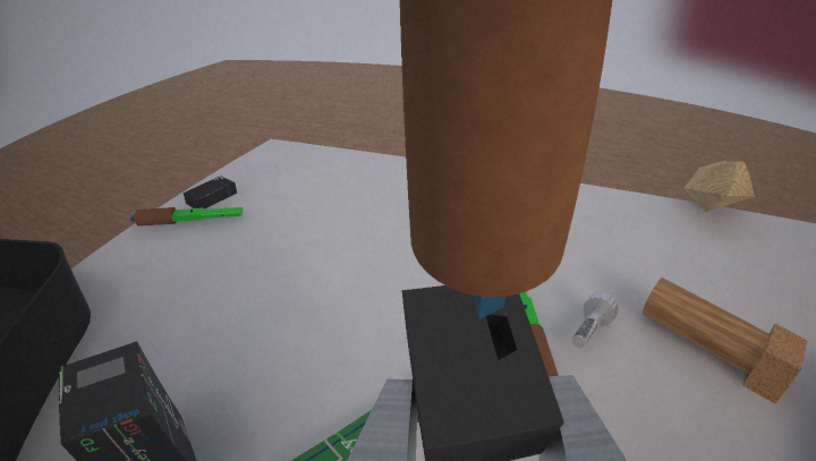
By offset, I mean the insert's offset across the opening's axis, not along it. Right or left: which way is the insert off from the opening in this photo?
It's off to the left.
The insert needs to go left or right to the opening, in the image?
Right
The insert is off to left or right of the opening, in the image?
Left
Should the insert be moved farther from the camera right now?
Yes
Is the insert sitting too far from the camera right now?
No
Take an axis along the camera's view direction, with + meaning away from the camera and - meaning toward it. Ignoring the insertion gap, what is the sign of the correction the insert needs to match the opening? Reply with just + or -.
+
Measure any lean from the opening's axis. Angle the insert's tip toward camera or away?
away
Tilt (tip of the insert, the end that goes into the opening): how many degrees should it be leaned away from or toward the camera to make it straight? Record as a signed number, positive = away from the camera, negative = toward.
2°
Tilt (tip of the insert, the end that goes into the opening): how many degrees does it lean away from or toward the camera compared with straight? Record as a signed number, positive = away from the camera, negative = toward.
-2°
